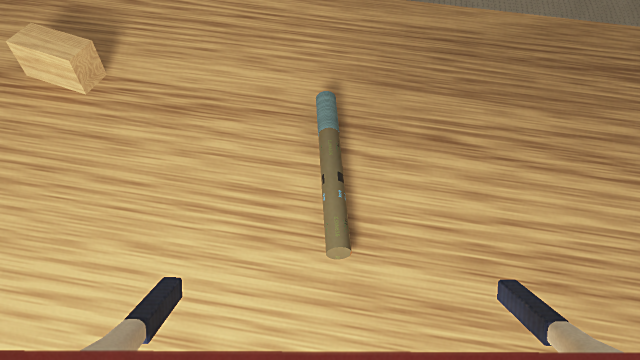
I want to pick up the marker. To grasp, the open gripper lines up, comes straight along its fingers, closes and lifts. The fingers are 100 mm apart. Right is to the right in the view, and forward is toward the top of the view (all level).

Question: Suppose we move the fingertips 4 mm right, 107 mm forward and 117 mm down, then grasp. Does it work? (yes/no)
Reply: yes

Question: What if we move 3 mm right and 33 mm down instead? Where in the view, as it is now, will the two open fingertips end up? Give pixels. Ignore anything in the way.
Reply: (209, 325) and (475, 326)

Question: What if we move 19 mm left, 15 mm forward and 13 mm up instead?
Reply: (119, 224) and (439, 227)

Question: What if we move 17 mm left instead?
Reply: (126, 287) and (442, 289)
